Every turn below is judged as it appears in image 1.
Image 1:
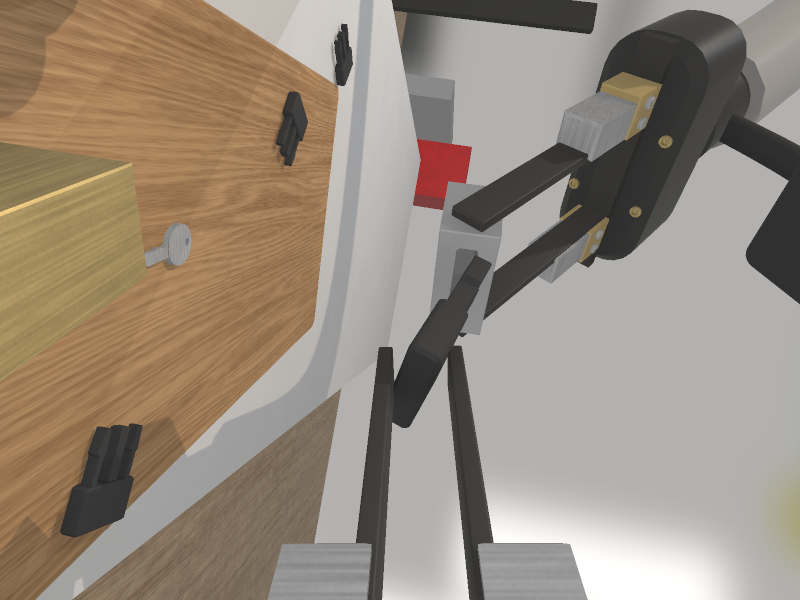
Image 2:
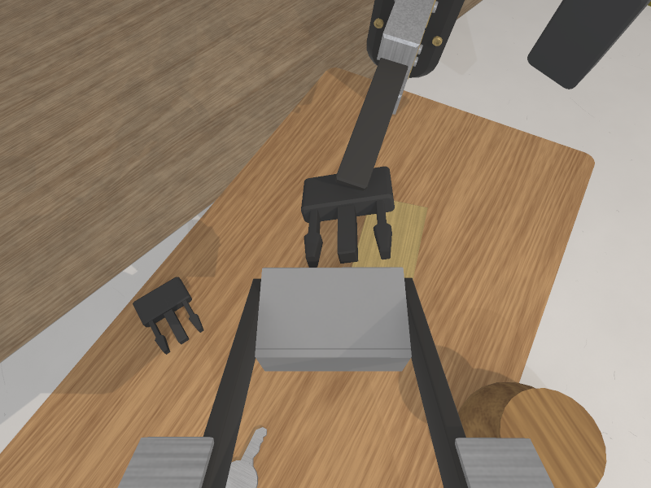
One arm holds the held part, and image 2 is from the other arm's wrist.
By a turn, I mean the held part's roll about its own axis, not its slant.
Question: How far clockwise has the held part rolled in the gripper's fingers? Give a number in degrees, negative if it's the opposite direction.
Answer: +17
